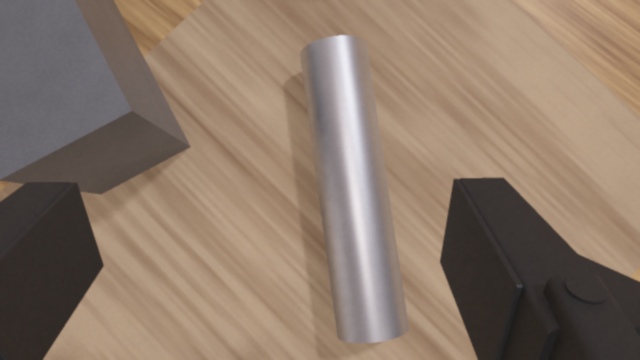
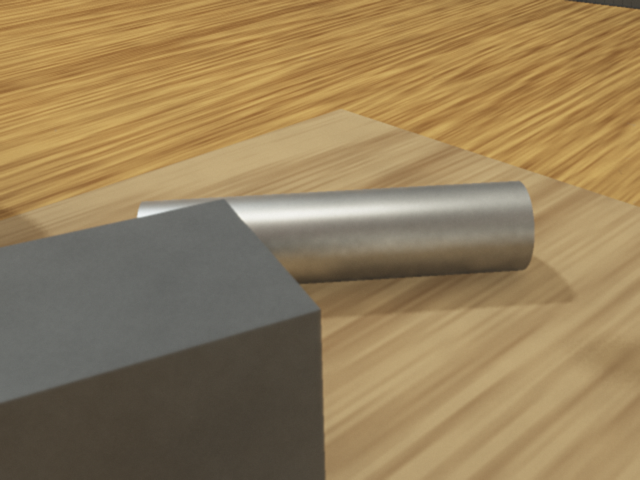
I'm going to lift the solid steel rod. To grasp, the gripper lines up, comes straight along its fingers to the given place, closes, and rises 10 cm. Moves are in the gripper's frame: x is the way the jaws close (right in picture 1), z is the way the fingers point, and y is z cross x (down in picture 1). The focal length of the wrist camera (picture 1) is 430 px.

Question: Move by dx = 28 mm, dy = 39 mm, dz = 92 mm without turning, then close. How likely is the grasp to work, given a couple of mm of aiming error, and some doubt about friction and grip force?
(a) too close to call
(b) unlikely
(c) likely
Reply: a

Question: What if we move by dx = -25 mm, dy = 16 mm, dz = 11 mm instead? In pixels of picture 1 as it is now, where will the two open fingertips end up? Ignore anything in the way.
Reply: [29, 255] and [325, 252]

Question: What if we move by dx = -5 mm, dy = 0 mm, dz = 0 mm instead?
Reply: [69, 226] and [423, 222]

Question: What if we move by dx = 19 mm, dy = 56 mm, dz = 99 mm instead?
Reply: [259, 201] and [413, 199]

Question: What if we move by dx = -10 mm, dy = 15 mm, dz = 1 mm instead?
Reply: [65, 278] and [390, 275]
